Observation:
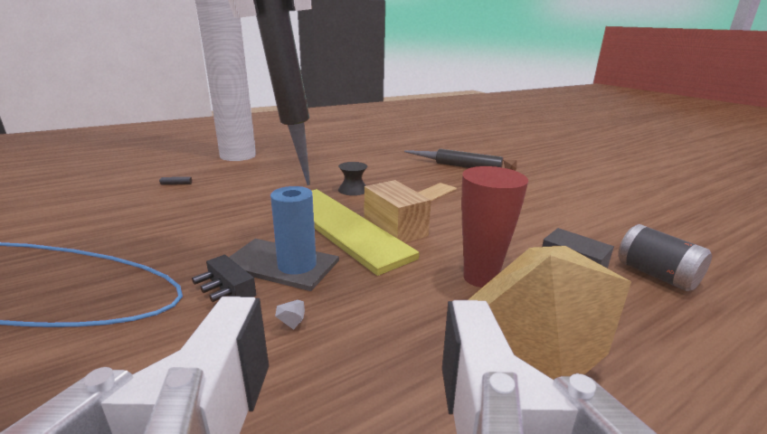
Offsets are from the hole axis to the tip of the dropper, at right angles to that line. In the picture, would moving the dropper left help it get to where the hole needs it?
Yes
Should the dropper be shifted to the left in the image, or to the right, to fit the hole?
It should be shifted to the left.
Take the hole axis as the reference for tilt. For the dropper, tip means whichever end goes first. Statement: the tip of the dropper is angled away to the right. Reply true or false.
true
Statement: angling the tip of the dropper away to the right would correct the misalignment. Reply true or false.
false
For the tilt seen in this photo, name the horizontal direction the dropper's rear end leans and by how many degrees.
Left, 8°
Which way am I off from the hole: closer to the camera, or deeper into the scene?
Deeper into the scene.
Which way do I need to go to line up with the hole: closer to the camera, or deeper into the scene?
Closer to the camera.
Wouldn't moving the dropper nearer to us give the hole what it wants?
Yes
